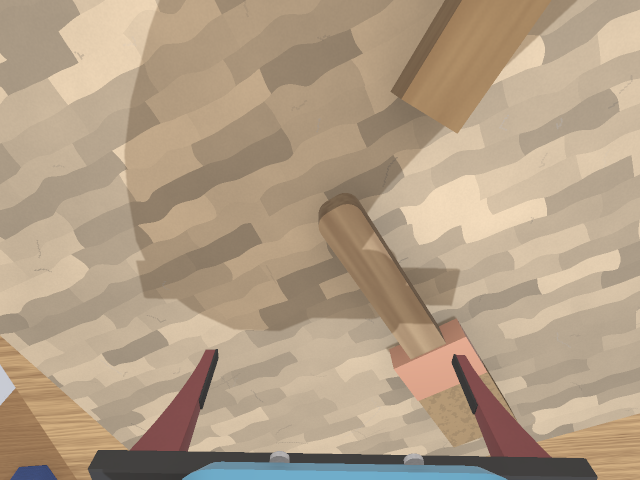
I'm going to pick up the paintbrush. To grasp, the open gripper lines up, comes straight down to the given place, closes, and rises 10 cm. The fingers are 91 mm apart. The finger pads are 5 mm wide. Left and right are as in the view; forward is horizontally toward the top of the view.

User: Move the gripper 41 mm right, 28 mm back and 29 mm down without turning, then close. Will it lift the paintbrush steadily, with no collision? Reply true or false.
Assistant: true

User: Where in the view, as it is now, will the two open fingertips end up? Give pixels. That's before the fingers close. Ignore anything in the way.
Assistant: (323, 353) and (508, 357)

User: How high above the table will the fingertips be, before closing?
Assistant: 5 mm

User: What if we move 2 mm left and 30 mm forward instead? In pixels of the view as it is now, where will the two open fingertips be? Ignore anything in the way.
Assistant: (203, 289) and (460, 295)

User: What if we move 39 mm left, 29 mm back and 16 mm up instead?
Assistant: (116, 439) and (353, 443)
